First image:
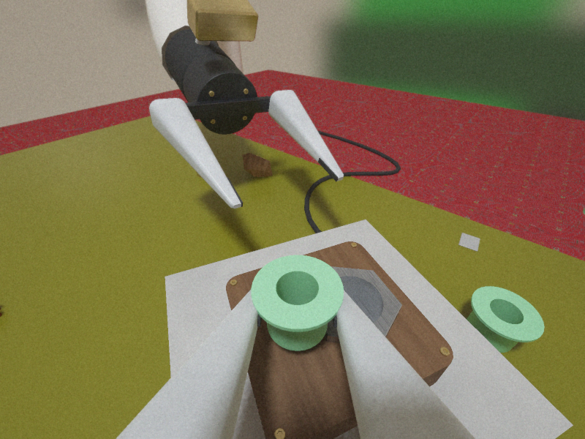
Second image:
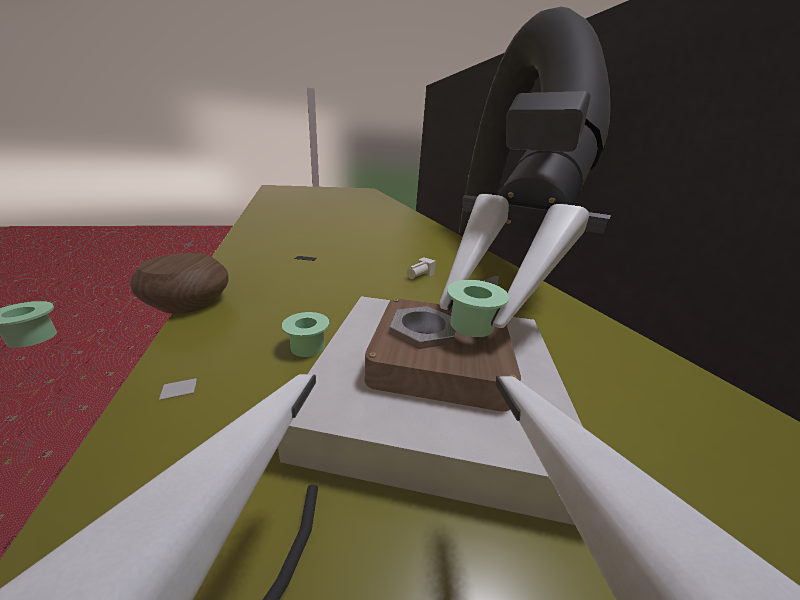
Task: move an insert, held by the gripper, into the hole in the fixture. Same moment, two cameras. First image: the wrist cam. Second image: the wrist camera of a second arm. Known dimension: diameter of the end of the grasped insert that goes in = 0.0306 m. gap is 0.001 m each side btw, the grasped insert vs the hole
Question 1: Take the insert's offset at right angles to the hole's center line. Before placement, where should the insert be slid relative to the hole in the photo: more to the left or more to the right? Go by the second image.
It should be slid more to the left.
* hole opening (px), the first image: [352, 299]
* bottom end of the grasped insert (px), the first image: [297, 321]
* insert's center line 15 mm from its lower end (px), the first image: [297, 302]
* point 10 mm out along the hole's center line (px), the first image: [355, 287]
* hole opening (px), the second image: [423, 321]
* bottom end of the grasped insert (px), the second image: [471, 325]
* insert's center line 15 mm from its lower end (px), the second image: [475, 306]
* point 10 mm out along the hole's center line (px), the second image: [425, 309]
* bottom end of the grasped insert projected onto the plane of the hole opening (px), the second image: [471, 327]
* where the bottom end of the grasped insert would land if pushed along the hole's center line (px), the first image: [297, 323]

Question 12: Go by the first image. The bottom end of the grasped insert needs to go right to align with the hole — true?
yes
